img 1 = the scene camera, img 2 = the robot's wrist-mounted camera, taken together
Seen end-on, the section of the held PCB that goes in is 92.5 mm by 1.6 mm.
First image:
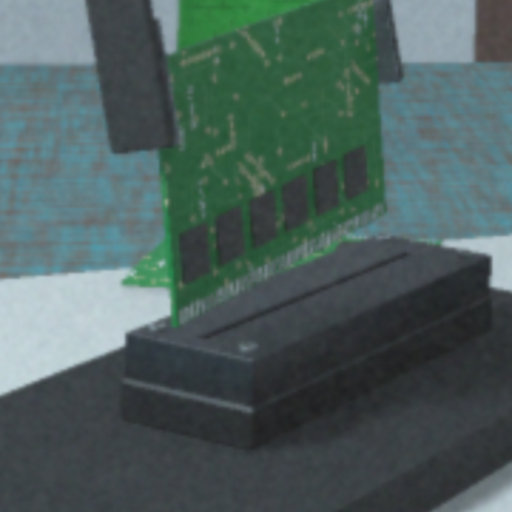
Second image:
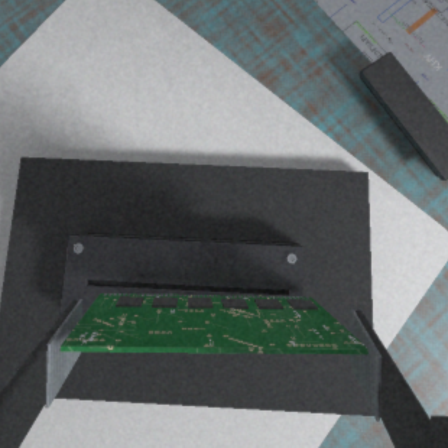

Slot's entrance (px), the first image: (313, 291)
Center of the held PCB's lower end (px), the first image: (287, 266)
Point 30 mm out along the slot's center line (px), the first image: (316, 182)
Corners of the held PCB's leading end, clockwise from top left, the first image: (178, 323), (377, 216), (382, 216), (183, 324)
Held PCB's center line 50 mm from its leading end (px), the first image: (273, 82)
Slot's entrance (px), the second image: (187, 287)
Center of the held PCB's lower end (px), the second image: (207, 296)
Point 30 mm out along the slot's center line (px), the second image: (181, 299)
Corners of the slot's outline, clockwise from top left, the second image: (90, 280), (285, 290), (285, 295), (90, 285)
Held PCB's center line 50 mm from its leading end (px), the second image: (214, 332)
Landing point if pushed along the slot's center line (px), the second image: (207, 293)
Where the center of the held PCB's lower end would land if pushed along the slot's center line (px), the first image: (286, 299)
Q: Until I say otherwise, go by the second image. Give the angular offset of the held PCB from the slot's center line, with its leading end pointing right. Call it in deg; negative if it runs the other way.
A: -5
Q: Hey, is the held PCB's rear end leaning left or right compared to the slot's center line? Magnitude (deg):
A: Right, 5°
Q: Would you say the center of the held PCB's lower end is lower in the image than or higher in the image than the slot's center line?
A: Lower
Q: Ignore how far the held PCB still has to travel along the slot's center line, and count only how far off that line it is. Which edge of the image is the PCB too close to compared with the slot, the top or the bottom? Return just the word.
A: bottom
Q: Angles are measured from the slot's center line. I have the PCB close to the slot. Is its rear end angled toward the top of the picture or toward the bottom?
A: Bottom
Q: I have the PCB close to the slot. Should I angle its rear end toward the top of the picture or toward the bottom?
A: Top
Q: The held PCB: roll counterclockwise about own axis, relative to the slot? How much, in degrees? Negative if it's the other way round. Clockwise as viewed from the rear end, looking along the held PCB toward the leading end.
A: 1
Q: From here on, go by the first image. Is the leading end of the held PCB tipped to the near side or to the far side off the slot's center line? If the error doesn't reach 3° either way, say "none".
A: none
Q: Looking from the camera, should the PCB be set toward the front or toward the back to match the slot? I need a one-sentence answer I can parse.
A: It should be set toward the back.
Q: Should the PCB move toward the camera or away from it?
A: away
